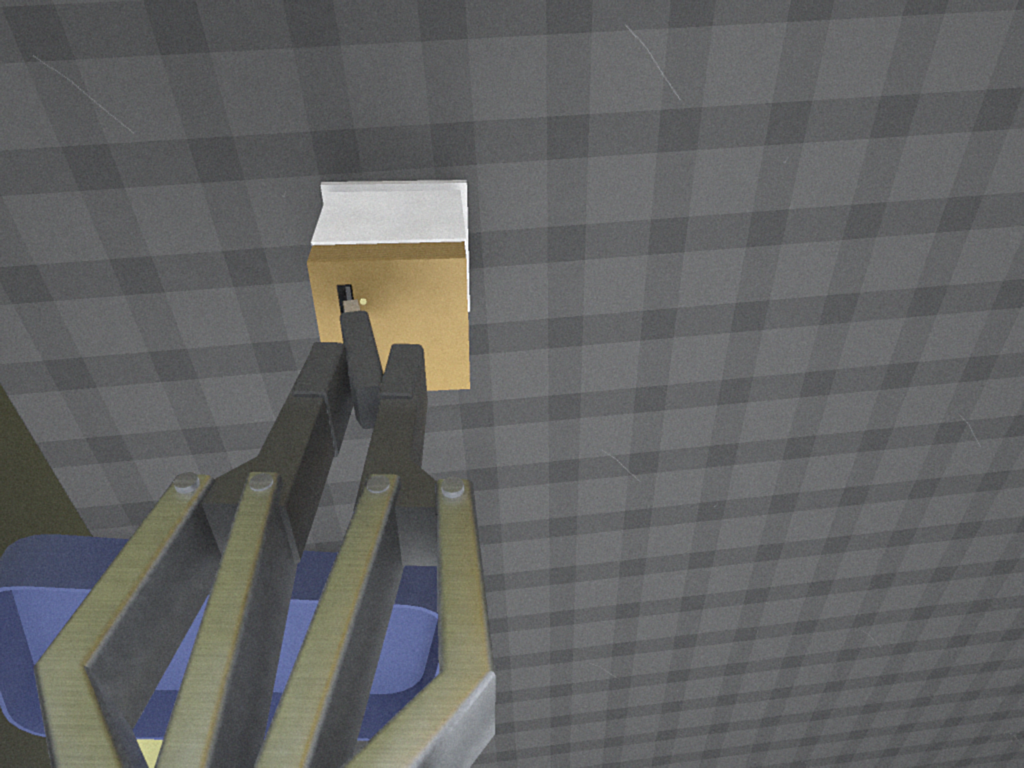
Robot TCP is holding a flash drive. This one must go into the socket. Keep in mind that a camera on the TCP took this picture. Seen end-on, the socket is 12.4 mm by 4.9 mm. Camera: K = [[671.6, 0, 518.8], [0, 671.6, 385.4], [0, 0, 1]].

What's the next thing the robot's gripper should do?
Swing the flash drive's rear end 9° to the left and 6° further from the camera, pivoting on its tip. Shift the flash drive 3 mm to the left and 2 mm nearer to the camera. Then push it straight in.
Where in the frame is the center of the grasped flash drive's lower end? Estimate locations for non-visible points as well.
x=352, y=317
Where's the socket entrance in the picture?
x=346, y=301
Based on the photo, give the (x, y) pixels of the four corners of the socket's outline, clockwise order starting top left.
x=336, y=284, x=351, y=284, x=356, y=318, x=341, y=318
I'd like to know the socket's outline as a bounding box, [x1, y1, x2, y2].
[336, 284, 356, 318]
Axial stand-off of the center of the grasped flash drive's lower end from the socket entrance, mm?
6 mm
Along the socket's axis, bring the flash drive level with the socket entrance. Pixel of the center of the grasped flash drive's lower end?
x=354, y=308
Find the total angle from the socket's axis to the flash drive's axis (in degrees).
11
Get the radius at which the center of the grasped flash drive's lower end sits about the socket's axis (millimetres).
3
